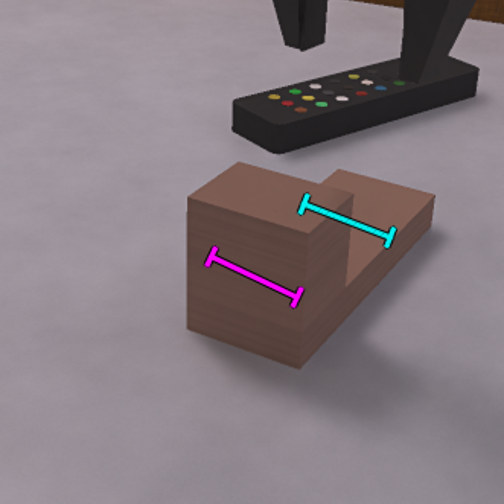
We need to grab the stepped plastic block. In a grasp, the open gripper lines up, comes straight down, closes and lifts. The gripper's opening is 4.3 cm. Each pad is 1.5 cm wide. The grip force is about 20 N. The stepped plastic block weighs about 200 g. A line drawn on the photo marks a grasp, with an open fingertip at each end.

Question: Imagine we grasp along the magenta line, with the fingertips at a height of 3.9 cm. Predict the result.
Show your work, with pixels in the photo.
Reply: Open fingertips: [211, 256] and [297, 297]
Way in: a finger hits the stepped plastic block at [213, 206].
Answer: A finger hits the stepped plastic block on the way in.
